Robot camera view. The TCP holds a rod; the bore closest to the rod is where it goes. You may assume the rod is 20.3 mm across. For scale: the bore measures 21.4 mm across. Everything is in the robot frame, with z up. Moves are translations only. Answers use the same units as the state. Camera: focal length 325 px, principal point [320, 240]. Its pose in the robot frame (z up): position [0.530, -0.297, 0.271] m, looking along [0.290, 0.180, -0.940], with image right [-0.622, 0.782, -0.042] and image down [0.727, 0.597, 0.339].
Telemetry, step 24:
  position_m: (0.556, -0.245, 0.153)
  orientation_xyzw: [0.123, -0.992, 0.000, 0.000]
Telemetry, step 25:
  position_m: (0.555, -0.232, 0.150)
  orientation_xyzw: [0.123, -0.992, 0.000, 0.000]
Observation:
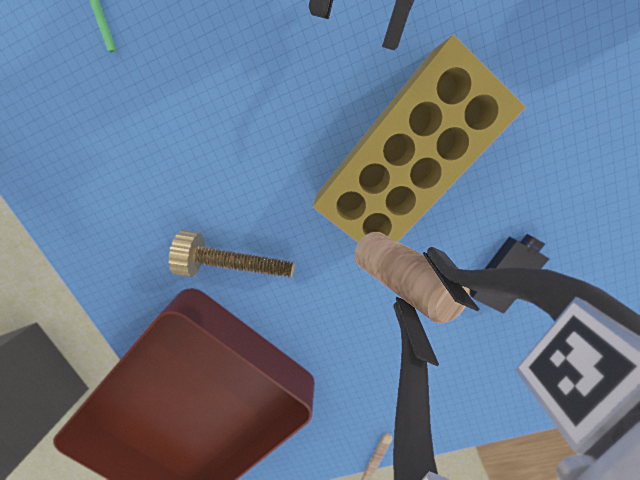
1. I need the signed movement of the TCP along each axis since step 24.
(-0.001, 0.013, -0.003)
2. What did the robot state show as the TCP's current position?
(0.555, -0.232, 0.150)
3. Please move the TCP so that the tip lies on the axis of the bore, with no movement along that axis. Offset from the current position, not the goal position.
(0.000, -0.008, 0.000)
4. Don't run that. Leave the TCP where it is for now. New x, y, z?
(0.555, -0.232, 0.150)
